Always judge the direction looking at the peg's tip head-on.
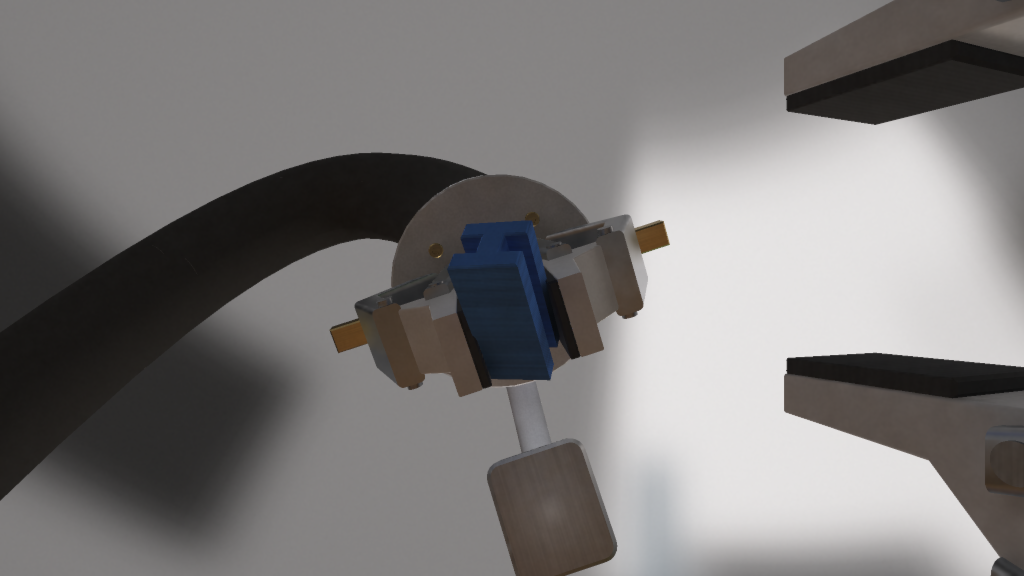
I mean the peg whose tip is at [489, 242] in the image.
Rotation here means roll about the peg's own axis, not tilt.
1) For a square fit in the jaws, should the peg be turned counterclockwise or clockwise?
counterclockwise
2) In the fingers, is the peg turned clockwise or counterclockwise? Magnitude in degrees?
clockwise, 25.2°
